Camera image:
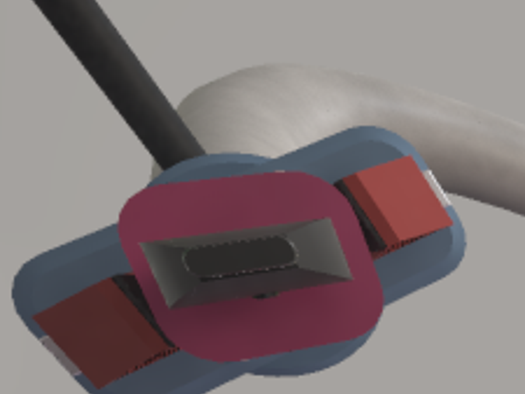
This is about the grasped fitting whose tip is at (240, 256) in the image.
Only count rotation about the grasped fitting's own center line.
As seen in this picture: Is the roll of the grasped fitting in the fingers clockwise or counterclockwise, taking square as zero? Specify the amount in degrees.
Clockwise, 16°
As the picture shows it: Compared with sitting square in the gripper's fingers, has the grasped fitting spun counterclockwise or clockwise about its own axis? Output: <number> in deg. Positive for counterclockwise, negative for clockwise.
-16
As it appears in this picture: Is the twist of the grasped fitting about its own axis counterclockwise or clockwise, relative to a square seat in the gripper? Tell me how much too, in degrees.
Clockwise, 16°
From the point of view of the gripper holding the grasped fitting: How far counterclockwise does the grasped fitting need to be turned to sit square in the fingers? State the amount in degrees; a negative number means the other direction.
-16
